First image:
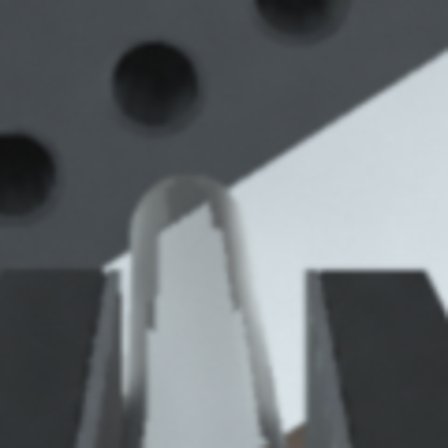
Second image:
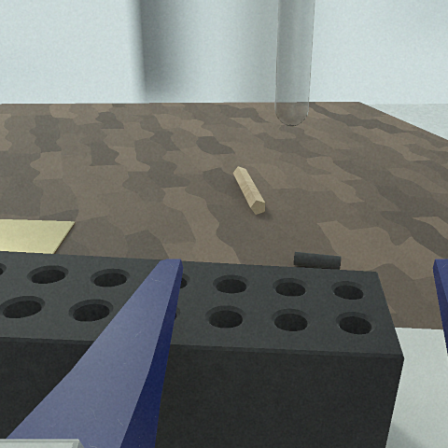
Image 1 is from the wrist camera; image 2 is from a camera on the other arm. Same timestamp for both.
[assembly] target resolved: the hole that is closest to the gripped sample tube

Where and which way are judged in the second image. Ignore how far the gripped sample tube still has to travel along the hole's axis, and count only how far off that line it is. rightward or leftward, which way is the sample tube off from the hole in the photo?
leftward
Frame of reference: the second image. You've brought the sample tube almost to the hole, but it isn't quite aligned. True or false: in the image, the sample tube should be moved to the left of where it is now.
False
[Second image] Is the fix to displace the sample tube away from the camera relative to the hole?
No
